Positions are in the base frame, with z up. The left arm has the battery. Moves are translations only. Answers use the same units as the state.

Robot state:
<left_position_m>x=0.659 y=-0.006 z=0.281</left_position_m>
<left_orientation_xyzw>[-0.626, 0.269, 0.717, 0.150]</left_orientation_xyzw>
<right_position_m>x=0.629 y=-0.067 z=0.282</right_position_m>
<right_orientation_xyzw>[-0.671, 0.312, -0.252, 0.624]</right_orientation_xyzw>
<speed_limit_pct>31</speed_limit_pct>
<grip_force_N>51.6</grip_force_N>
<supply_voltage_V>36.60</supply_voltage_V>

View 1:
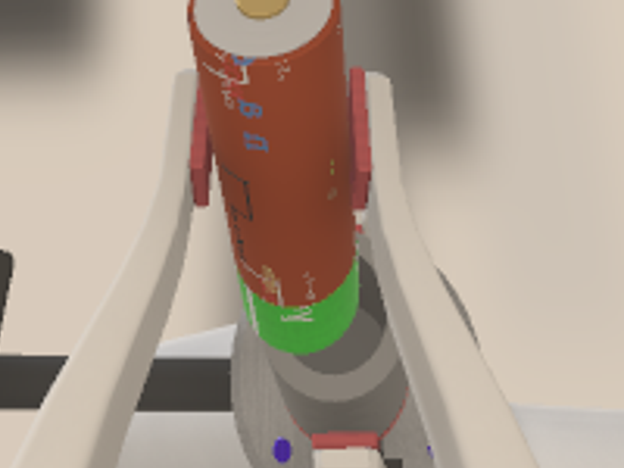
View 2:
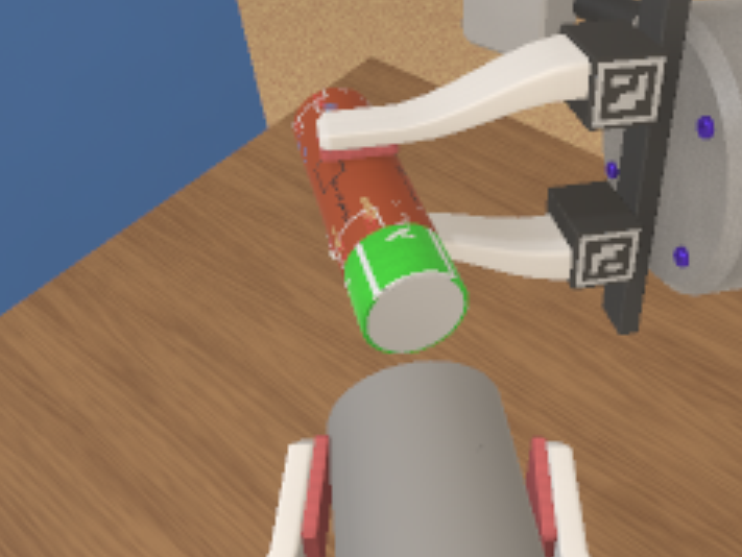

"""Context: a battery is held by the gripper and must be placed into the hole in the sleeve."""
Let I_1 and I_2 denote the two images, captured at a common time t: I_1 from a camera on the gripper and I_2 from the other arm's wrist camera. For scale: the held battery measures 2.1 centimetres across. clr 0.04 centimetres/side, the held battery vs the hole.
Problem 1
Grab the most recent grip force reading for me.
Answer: 51.6 N
